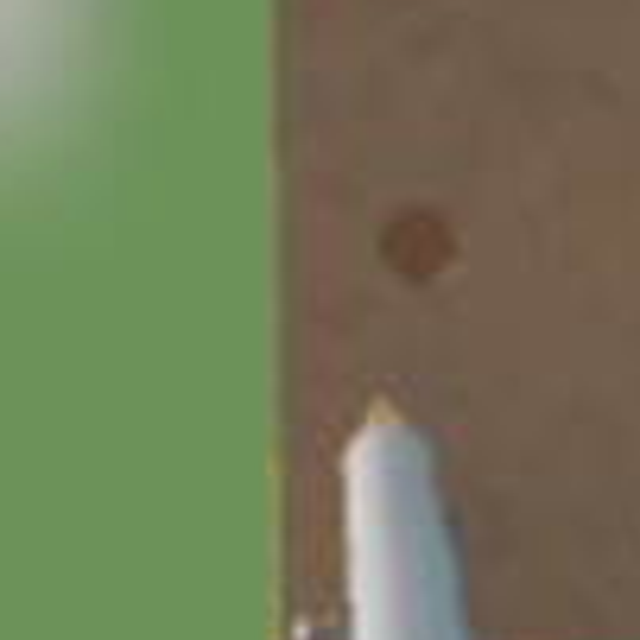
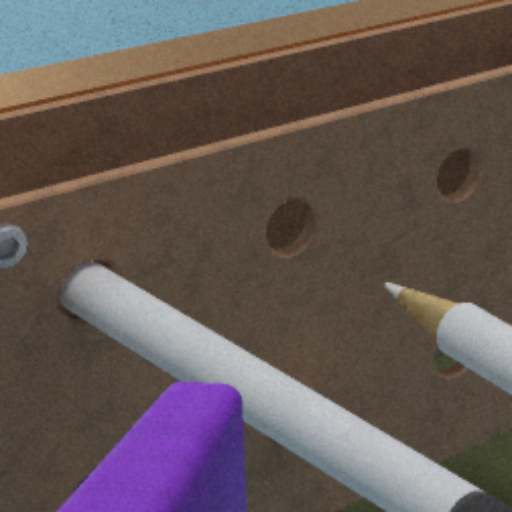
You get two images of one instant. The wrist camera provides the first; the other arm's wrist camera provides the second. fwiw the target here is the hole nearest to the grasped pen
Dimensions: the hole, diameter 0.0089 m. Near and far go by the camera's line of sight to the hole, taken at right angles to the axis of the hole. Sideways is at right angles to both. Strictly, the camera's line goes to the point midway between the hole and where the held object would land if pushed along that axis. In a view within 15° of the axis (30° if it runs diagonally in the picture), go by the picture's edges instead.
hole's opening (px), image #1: (419, 246)
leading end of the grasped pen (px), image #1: (381, 402)
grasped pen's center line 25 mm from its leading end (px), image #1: (391, 495)
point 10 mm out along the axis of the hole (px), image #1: (422, 264)
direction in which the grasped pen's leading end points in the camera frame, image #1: [-0.07, -0.33, 0.94]
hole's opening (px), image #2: (292, 227)
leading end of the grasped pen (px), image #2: (386, 284)
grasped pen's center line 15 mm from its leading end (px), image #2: (449, 322)
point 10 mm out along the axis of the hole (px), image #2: (330, 246)
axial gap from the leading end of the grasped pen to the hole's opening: 35 mm
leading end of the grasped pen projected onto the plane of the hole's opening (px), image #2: (245, 212)
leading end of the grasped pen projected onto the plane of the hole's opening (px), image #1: (375, 319)
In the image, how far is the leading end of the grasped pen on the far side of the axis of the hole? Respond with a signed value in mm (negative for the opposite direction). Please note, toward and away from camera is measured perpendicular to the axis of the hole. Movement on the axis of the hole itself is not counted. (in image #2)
-10
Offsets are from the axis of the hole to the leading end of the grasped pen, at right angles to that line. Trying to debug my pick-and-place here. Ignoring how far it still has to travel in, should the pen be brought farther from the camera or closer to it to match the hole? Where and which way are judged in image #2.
Farther
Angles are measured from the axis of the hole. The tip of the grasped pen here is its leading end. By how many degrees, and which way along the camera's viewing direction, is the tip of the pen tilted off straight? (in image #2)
2.0° away from the camera
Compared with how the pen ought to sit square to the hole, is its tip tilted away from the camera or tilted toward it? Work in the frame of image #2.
Away from the camera
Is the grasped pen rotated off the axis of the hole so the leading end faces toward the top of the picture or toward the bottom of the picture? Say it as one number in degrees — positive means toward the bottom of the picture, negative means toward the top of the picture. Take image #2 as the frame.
-2.6
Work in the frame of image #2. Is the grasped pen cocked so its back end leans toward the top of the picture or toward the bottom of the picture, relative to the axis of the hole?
down
